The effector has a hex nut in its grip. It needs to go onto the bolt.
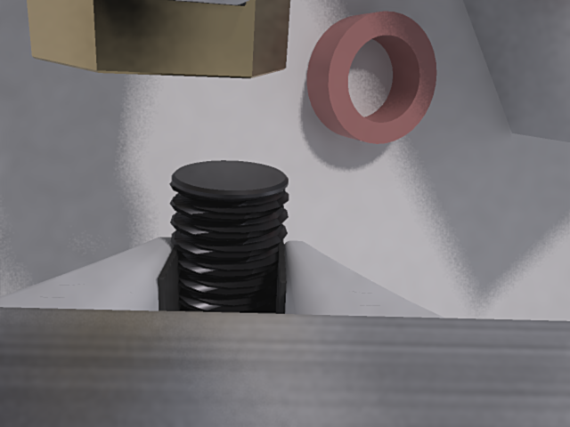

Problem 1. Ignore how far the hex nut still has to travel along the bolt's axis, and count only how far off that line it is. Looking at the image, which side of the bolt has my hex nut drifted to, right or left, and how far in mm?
Left, 10 mm
